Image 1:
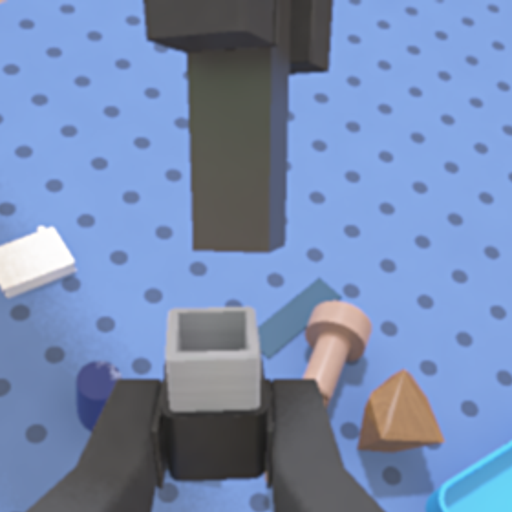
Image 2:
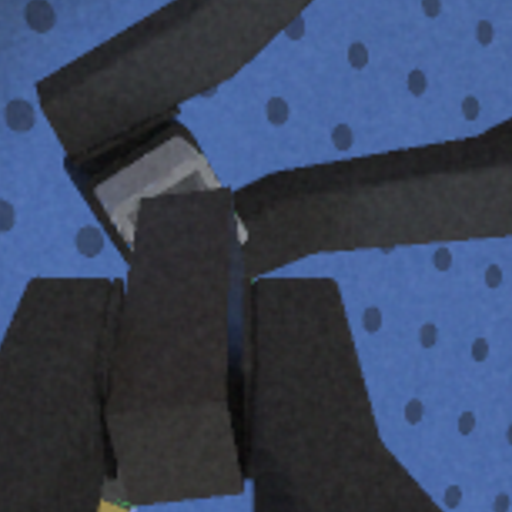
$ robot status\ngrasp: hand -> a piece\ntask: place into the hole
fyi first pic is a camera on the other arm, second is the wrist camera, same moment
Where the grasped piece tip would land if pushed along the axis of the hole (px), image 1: (240, 328)
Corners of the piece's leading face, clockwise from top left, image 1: (192, 251), (216, 243), (285, 245), (269, 253)
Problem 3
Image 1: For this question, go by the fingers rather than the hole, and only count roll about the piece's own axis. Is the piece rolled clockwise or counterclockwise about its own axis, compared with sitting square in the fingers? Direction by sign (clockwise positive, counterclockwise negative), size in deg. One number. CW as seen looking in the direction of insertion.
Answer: -9
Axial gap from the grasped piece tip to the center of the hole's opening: 14.2 mm
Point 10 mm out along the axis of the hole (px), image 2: (203, 249)
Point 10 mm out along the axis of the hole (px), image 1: (210, 275)
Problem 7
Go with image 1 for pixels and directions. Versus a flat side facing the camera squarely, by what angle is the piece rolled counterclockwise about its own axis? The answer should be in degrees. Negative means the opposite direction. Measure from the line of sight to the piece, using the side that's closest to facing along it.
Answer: -15
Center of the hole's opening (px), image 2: (182, 226)
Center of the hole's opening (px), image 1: (212, 330)
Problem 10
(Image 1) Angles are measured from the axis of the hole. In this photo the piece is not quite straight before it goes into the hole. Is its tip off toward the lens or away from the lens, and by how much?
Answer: Toward the lens, 21°
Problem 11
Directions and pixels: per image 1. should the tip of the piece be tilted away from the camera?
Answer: yes
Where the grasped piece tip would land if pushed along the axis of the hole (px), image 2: (163, 200)
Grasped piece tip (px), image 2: (193, 232)
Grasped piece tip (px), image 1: (240, 248)
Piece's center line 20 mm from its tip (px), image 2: (186, 317)
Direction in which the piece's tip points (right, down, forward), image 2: [-0.02, -0.57, 0.82]
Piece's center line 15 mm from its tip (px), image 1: (240, 137)
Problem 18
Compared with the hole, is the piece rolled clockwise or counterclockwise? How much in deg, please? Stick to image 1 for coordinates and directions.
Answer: 18 deg clockwise
